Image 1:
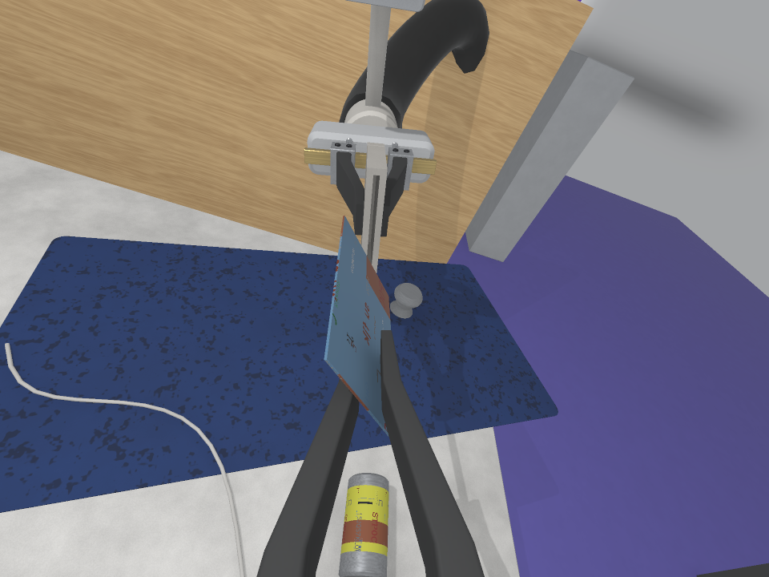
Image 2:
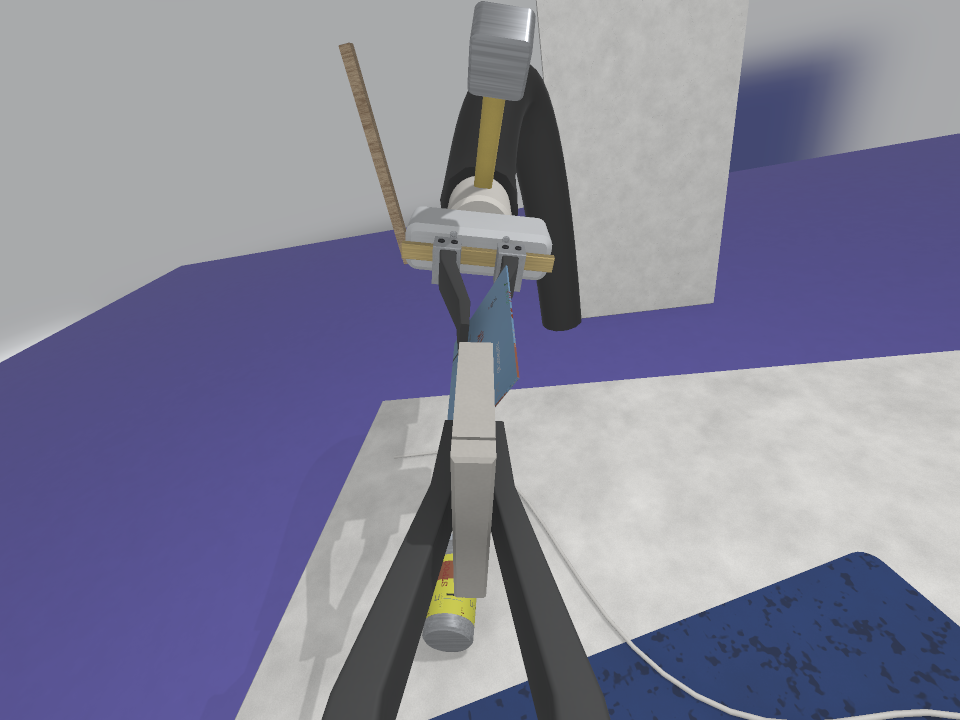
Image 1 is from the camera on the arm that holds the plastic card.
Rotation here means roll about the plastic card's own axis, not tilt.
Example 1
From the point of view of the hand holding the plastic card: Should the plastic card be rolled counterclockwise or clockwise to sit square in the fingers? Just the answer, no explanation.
clockwise

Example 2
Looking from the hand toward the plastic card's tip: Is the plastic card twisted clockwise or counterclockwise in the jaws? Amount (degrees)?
counterclockwise, 24°

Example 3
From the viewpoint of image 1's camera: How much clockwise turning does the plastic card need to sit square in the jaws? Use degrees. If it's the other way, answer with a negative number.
24

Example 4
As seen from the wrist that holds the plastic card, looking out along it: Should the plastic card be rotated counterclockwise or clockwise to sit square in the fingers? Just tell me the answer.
clockwise

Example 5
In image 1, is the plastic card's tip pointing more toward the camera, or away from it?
away
